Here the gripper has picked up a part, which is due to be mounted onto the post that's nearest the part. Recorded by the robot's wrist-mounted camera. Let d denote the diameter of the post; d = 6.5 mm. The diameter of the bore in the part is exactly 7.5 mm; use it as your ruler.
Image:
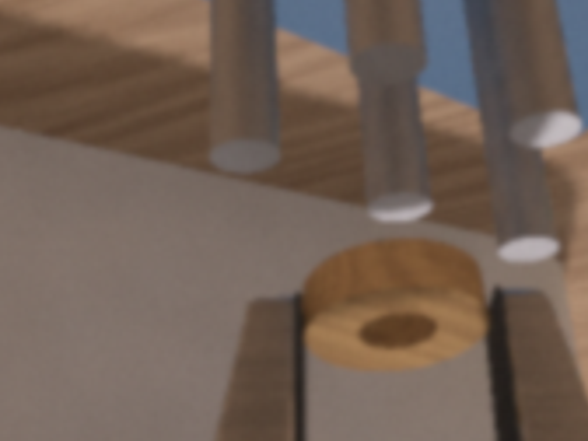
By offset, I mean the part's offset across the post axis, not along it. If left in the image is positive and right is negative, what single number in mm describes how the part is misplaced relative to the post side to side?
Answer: +1 mm
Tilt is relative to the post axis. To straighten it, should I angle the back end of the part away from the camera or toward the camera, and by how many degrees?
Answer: Away from the camera, 6 degrees
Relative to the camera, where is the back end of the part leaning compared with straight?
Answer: Toward the camera
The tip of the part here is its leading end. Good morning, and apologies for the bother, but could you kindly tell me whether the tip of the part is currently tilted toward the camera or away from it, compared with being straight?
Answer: Away
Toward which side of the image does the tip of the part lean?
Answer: Left
